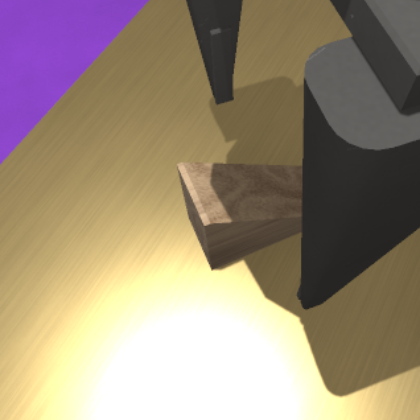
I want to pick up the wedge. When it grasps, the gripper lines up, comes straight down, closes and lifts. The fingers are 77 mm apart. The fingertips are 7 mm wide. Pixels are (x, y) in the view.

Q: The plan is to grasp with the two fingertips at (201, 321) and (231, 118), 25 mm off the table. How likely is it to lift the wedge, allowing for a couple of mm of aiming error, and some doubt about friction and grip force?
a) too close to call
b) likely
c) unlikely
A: a
